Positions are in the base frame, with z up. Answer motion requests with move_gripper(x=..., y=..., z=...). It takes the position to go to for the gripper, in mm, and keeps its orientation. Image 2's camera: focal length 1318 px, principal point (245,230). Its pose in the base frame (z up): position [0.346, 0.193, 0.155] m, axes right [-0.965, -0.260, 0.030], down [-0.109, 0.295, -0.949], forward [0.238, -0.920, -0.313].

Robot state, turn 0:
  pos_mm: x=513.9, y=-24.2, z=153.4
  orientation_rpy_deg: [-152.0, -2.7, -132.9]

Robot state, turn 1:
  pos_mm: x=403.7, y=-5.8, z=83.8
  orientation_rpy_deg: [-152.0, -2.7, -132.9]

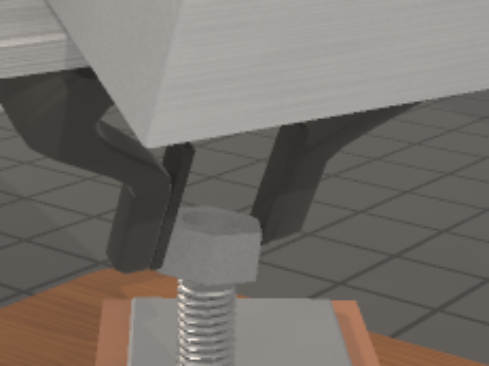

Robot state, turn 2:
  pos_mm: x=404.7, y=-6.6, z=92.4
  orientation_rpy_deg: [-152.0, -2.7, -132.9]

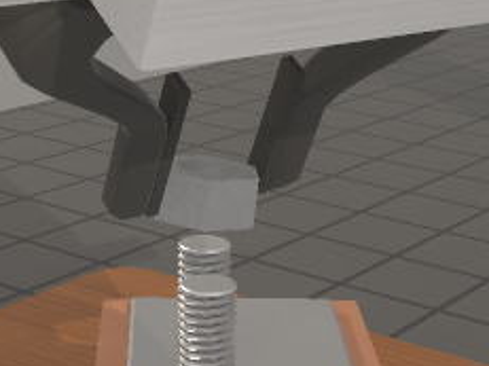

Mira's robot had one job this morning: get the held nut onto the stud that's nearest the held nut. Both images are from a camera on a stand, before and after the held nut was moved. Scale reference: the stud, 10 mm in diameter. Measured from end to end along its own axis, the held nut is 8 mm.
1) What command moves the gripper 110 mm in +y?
move_gripper(x=404.7, y=103.4, z=92.4)
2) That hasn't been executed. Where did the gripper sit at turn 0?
x=513.9, y=-24.2, z=153.4
